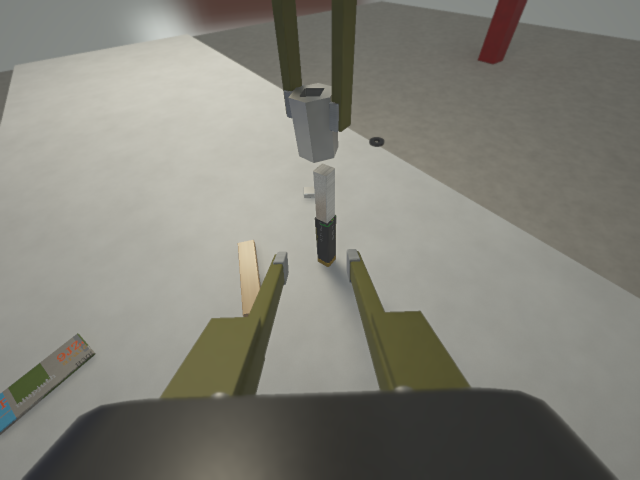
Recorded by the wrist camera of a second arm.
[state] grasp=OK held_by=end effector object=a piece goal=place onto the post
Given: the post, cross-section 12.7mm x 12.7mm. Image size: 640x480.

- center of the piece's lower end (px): (318, 151)
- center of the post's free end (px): (324, 169)
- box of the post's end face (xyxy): [312, 163, 335, 176]
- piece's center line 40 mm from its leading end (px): (312, 92)
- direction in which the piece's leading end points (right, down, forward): [0.10, 0.65, 0.75]
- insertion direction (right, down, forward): [0.04, 0.66, 0.75]
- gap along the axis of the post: 15.8 mm
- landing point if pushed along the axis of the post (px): (319, 170)
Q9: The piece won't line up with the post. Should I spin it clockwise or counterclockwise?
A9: Spin it 22° clockwise.
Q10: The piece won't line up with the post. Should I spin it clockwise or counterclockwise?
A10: Spin it 22° clockwise.
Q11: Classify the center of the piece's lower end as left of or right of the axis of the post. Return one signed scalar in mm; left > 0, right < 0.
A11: 3.3
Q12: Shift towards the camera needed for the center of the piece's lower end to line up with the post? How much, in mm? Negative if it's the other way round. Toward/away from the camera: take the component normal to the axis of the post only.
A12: -0.7
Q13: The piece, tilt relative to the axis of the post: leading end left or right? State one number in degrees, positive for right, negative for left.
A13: 4
